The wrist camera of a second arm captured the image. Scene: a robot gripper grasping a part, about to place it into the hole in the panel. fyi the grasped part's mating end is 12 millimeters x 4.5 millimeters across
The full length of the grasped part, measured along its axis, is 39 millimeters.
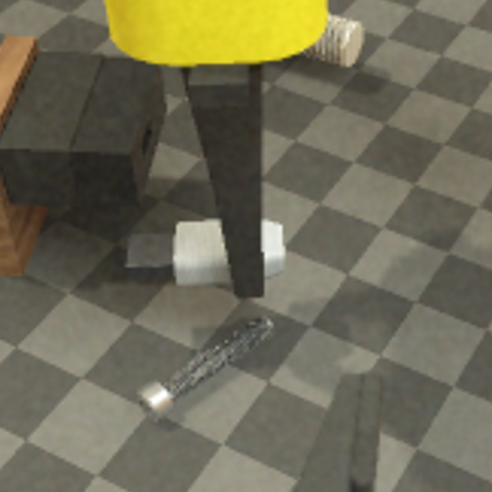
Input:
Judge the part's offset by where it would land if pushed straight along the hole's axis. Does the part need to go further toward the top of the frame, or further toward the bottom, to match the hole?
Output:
Further toward the top

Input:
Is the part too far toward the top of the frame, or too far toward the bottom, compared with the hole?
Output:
Too far toward the bottom

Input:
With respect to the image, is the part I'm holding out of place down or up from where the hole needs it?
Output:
down

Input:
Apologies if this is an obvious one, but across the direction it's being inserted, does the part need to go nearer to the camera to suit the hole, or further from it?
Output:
further

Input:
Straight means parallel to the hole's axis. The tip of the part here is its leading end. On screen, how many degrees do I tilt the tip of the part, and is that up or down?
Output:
5.4°, up

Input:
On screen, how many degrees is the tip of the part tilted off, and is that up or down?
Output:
5.4°, down

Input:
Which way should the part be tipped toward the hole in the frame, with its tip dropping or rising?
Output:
rising
